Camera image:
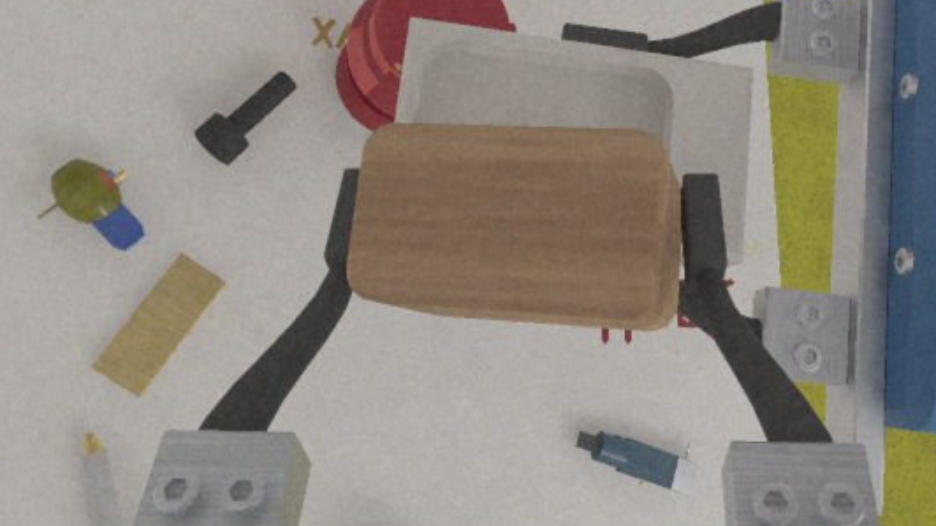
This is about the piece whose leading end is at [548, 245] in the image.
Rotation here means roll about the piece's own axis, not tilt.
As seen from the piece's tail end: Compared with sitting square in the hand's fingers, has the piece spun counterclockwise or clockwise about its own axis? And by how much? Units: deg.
Clockwise, 4°
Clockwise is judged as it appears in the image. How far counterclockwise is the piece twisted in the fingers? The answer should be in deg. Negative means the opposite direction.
-4
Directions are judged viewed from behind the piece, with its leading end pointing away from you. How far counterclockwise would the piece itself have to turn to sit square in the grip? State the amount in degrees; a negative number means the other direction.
+4
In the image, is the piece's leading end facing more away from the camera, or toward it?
Away
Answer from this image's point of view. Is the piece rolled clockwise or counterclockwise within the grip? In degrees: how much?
Clockwise, 4°
